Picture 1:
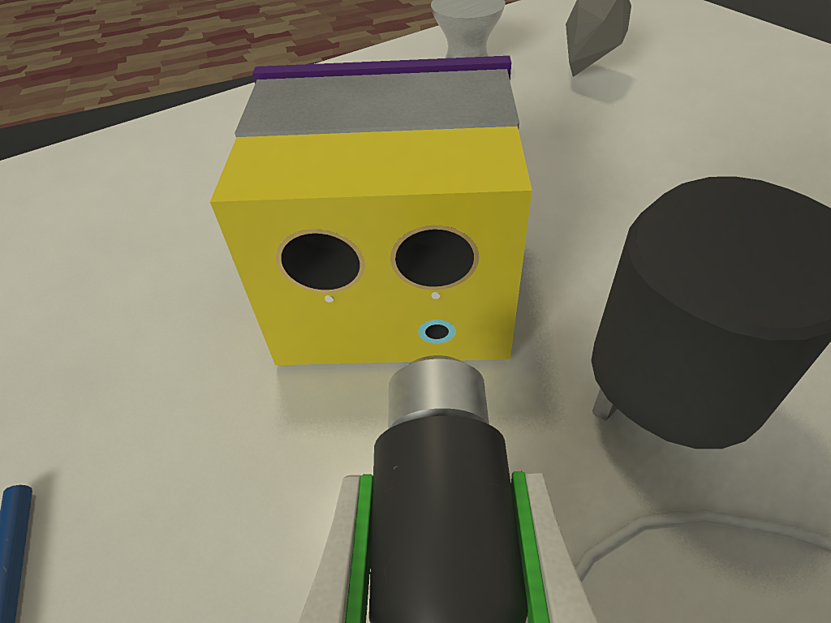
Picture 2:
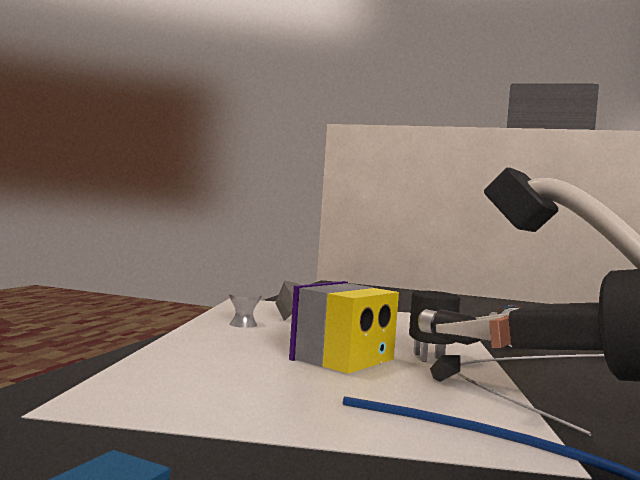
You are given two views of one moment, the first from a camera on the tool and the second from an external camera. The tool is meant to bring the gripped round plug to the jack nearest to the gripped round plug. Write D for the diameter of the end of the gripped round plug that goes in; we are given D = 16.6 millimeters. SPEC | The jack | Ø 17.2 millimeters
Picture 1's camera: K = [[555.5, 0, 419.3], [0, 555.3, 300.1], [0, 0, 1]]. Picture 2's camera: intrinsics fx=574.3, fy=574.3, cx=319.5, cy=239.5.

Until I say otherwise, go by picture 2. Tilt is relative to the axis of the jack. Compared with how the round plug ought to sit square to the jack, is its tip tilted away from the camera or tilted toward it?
Toward it

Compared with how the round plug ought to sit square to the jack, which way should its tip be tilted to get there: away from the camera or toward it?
Away from the camera

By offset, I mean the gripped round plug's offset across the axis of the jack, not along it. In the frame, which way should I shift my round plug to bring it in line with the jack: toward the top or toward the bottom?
bottom

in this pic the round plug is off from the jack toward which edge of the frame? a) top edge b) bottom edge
a

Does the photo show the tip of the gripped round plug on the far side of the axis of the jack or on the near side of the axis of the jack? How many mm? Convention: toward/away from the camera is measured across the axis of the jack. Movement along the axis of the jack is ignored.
near side, 0.9 mm

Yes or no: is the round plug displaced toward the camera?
Yes

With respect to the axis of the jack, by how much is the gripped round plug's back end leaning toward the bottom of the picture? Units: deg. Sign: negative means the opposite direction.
+1
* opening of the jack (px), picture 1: [434, 259]
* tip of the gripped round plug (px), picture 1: [435, 374]
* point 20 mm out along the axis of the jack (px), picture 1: [436, 330]
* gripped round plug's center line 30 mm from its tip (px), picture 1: [445, 554]
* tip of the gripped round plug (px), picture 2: [421, 319]
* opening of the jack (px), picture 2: [384, 316]
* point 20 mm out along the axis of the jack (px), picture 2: [407, 320]
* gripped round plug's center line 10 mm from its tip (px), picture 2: [433, 322]
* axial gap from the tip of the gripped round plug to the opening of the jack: 32.2 mm
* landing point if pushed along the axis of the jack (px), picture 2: [384, 312]
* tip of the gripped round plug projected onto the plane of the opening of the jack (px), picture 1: [432, 250]

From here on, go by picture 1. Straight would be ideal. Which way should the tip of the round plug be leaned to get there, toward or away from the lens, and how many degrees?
Away from the lens, 2°

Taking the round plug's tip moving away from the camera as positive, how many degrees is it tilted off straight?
-2°

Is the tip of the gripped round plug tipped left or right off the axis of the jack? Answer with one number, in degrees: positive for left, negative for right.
+1

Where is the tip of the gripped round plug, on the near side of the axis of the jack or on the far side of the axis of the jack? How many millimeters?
near side, 2.6 mm

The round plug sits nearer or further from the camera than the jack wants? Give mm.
Nearer, 2.6 mm.
